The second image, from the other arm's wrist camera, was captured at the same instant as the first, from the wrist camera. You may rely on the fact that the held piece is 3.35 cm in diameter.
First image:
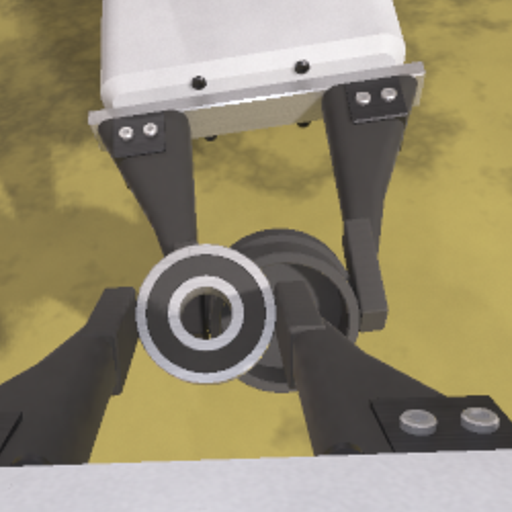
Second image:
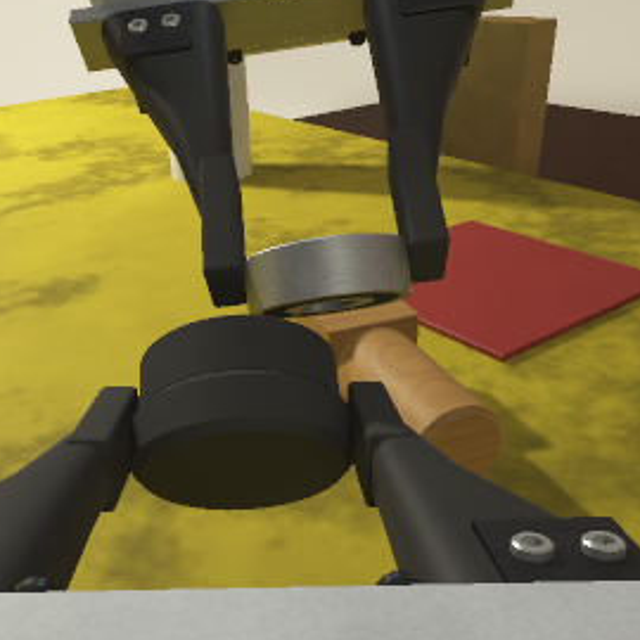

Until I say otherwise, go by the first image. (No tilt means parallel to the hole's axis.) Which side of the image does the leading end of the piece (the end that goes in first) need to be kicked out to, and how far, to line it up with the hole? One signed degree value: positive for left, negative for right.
-3°
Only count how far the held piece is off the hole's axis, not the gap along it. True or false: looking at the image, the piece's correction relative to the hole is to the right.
True
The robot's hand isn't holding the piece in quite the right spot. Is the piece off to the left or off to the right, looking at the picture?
It's off to the left.
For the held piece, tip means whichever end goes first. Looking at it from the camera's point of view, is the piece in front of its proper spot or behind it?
front
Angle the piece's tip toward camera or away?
toward
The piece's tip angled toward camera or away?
away
